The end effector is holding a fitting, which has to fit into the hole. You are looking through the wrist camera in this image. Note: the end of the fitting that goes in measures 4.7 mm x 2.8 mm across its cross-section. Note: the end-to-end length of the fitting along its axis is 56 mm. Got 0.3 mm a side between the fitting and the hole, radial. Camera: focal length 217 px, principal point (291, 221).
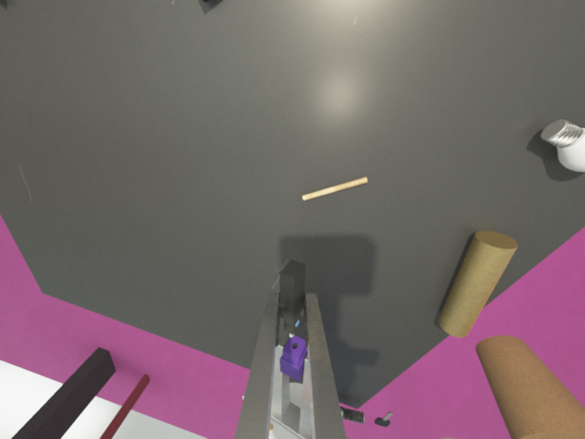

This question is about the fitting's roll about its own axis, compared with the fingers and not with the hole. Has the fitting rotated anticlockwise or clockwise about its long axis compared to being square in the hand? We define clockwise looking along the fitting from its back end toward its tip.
clockwise
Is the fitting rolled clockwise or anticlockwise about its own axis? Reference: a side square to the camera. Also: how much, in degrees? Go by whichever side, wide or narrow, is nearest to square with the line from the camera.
Hard to tell from this view: somewhere between 46° clockwise and 7° clockwise. A closer look or another angle would help.
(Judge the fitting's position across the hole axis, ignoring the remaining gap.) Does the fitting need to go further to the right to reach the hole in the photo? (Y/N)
Y
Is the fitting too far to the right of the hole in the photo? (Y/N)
N
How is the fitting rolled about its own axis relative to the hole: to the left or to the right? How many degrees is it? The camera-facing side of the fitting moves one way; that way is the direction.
Unclear from this view: probably between 16° left and 23° right. I'd look again from closer, or from another side.
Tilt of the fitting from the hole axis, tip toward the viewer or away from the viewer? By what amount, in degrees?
0°
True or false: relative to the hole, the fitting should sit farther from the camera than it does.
True
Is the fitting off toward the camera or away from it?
toward
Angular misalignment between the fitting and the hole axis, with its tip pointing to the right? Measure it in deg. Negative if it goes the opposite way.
0
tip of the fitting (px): (292, 334)
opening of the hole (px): (295, 345)
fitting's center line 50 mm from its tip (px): (292, 275)
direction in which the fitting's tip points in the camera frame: [-0.01, 0.90, 0.43]
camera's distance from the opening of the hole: 18.3 cm
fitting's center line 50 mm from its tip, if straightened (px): (292, 275)
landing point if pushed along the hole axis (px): (291, 351)
